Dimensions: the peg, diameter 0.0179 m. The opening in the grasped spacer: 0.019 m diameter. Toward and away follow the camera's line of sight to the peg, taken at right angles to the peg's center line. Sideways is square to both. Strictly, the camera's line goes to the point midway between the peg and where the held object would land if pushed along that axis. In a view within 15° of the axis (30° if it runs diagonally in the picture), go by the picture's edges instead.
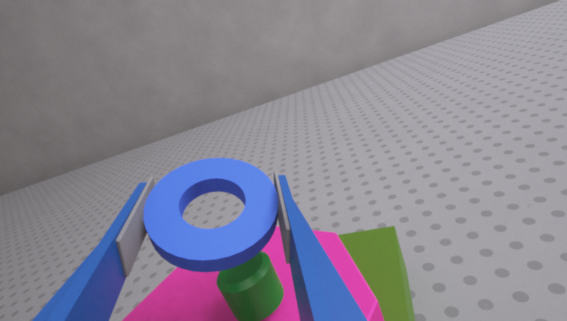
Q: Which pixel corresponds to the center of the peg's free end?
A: (241, 265)
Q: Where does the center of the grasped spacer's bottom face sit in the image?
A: (214, 215)
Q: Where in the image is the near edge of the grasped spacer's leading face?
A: (233, 267)
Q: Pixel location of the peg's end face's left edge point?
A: (219, 278)
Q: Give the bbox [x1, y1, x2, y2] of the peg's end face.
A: [219, 249, 262, 284]
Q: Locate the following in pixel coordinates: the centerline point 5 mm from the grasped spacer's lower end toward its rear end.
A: (212, 204)
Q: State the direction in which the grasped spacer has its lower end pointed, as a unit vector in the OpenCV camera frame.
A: [-0.03, 0.74, 0.67]
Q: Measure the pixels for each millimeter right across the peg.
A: 3.3
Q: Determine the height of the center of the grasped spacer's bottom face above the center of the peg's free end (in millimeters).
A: 18 mm
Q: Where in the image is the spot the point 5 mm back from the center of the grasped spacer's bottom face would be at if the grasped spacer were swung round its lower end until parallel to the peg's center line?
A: (207, 201)
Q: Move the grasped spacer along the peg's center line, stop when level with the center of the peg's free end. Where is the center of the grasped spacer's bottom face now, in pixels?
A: (237, 259)
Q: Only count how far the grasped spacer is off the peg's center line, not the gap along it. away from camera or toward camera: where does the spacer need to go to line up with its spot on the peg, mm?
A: toward camera, 4 mm
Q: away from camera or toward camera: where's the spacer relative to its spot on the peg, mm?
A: away from camera, 4 mm
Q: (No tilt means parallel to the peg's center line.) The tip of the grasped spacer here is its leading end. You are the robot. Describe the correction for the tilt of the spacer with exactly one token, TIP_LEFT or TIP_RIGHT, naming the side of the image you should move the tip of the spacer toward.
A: TIP_RIGHT
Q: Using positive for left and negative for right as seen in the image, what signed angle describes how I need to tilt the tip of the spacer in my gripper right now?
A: -11°
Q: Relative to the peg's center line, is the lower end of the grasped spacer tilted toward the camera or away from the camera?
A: Away
